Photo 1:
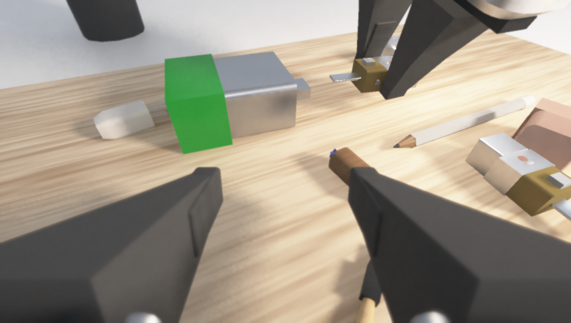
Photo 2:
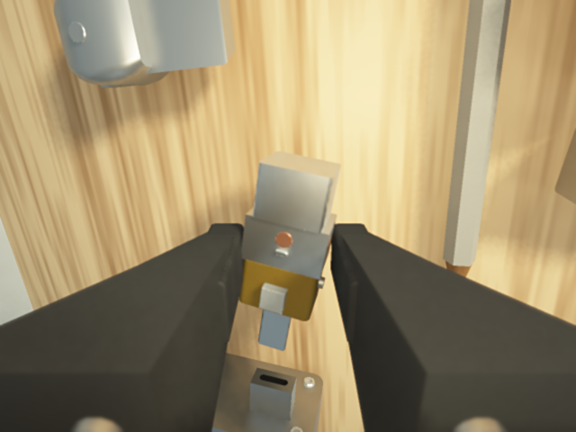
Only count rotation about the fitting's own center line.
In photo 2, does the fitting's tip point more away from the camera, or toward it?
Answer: away
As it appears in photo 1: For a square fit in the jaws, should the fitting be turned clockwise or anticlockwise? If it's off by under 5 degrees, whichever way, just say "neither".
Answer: clockwise
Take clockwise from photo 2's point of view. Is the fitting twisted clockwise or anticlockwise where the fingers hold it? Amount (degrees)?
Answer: 15 degrees clockwise
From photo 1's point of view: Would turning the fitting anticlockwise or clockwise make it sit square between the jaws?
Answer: clockwise
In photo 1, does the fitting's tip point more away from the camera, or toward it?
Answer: toward
